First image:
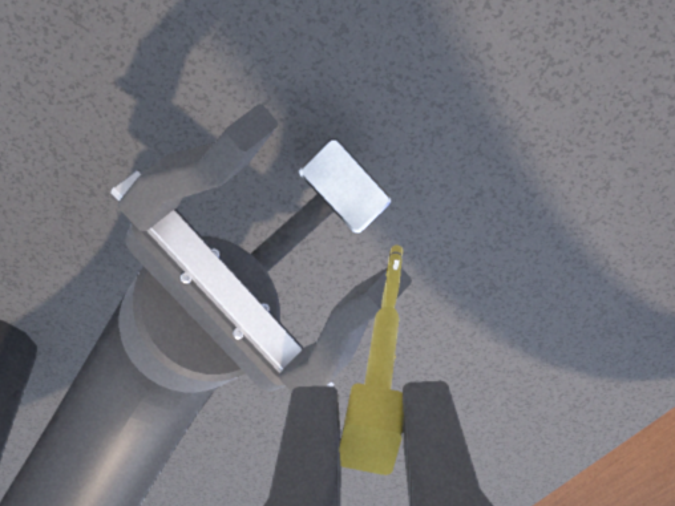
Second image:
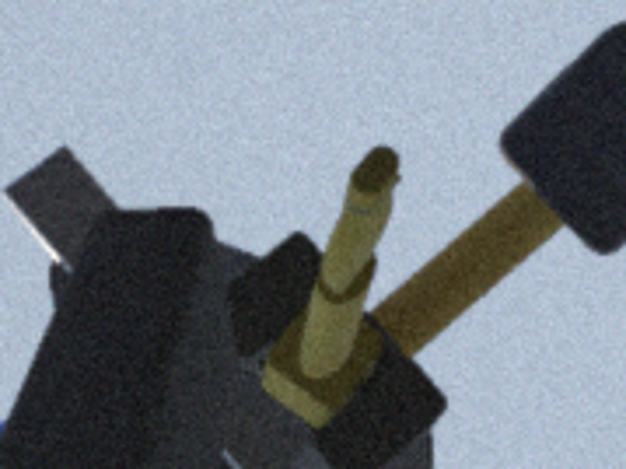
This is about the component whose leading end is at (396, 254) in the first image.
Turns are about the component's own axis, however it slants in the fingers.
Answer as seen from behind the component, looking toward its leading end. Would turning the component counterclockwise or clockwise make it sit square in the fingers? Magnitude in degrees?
Counterclockwise, 12°

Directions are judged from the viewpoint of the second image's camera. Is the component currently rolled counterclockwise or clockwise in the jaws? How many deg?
Counterclockwise, 12°

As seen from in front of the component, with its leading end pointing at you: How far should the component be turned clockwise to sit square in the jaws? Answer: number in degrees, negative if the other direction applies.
12
